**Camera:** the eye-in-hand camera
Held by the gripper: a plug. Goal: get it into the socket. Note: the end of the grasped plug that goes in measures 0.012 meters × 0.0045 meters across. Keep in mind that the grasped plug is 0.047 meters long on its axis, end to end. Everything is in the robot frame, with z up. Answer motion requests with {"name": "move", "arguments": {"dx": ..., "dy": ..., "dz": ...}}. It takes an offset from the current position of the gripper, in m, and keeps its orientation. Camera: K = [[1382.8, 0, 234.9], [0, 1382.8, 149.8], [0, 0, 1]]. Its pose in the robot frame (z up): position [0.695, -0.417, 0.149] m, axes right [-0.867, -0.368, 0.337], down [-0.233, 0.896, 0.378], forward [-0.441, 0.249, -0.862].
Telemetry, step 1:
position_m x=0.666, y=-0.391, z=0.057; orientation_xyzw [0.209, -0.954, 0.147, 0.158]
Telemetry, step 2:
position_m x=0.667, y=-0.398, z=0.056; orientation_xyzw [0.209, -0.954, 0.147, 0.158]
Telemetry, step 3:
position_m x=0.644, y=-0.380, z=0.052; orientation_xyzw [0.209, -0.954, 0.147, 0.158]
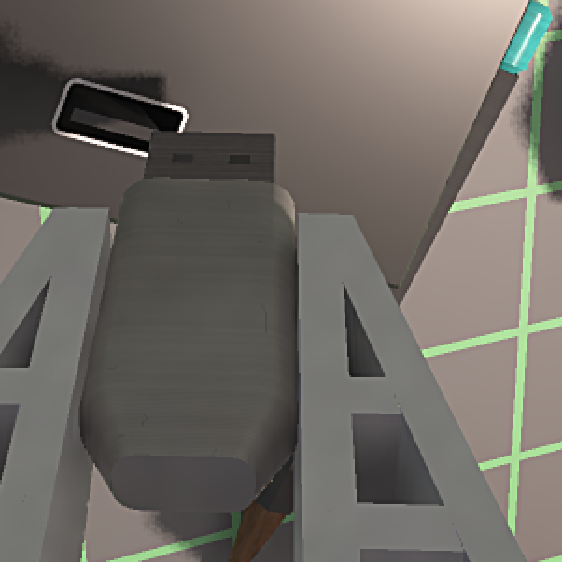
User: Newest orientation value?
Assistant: [0.209, -0.954, 0.147, 0.158]
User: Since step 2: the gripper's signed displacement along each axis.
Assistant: x=-0.023, y=0.018, z=-0.004
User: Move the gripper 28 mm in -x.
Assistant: {"name": "move", "arguments": {"dx": -0.028, "dy": 0.000, "dz": 0.000}}
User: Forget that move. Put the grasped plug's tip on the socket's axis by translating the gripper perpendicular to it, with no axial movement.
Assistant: {"name": "move", "arguments": {"dx": 0.006, "dy": 0.002, "dz": 0.000}}
